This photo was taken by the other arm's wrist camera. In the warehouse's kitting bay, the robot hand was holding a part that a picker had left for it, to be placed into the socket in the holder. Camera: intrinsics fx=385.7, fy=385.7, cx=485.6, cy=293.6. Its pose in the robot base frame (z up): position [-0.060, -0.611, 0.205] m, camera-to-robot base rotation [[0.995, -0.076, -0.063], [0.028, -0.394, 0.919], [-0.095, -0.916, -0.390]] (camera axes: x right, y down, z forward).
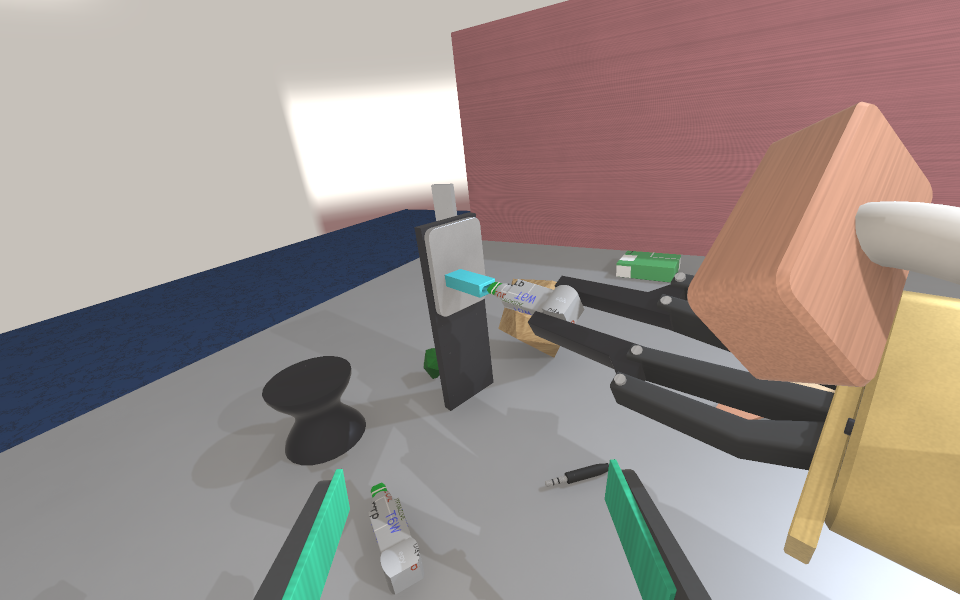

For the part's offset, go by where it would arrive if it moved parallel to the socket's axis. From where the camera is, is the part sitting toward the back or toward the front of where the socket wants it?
front

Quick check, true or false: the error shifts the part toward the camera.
True

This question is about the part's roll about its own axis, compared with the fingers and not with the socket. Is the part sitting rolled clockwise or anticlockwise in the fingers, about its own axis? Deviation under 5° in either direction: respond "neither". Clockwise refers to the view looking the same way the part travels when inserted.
neither

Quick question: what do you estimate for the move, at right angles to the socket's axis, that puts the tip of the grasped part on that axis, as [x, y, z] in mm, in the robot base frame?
[1.6, 1.6, -2.7]

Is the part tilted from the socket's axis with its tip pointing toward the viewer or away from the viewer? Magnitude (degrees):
0°

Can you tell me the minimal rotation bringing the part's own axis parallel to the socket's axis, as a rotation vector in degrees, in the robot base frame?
[0, 0, 0]

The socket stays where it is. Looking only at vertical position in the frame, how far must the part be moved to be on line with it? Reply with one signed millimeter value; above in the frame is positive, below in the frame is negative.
-1.2 mm

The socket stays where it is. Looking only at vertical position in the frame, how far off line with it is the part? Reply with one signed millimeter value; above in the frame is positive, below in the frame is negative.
+1.2 mm

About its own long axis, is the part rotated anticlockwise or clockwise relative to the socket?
Anticlockwise

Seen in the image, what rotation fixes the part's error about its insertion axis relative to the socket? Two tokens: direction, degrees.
clockwise 28

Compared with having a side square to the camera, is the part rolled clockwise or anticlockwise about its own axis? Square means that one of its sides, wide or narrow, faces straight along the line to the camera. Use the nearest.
Clockwise
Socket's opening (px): (488, 288)
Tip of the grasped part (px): (490, 287)
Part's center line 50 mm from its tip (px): (554, 306)
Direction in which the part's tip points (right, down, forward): [-0.69, -0.22, 0.69]
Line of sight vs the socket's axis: 46°
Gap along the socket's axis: 5.1 mm
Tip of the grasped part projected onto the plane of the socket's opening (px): (485, 285)
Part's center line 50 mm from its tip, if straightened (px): (554, 306)
